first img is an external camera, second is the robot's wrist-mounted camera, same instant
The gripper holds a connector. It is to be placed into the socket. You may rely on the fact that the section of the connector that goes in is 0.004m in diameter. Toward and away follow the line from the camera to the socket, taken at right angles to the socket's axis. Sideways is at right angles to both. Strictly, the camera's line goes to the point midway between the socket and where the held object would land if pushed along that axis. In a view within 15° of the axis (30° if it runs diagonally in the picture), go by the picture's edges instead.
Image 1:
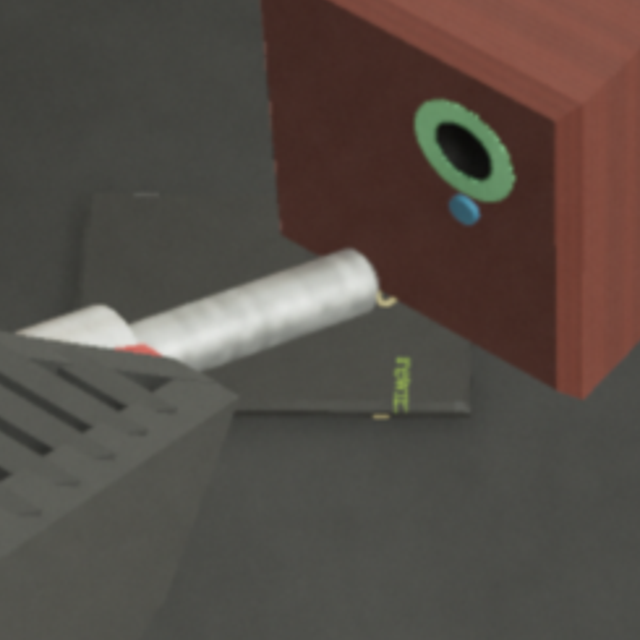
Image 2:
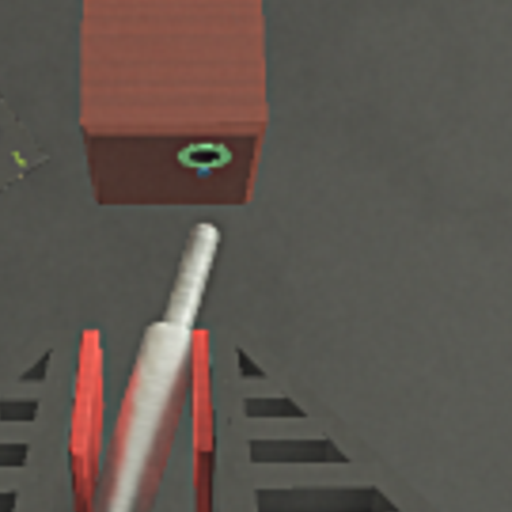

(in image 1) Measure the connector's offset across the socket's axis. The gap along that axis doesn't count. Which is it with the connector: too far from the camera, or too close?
Too far from the camera, 2 mm.
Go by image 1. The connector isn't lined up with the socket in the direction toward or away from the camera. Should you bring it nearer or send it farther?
Nearer
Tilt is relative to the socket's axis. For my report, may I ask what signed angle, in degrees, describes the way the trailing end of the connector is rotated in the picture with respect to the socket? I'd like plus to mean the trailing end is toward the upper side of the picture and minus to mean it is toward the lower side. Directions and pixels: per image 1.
+20°
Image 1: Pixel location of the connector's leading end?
(364, 278)
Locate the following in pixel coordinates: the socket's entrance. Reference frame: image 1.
(464, 151)
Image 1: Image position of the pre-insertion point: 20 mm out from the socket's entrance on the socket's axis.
(256, 350)
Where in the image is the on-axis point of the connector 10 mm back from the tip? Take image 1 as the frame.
(228, 326)
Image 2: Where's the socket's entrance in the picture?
(204, 156)
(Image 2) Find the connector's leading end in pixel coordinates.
(206, 229)
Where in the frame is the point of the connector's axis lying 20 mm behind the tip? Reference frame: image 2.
(169, 351)
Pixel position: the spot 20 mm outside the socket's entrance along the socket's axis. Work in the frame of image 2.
(207, 291)
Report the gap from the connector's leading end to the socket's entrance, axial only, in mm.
10 mm
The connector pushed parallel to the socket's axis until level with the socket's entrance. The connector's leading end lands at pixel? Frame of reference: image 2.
(204, 163)
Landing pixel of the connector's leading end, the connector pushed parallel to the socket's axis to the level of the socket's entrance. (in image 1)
(466, 179)
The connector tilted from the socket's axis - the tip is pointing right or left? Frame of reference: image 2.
right
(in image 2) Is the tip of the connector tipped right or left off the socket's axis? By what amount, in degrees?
right, 15°
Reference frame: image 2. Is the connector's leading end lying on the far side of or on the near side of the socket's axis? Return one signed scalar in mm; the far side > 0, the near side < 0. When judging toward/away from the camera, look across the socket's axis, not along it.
2
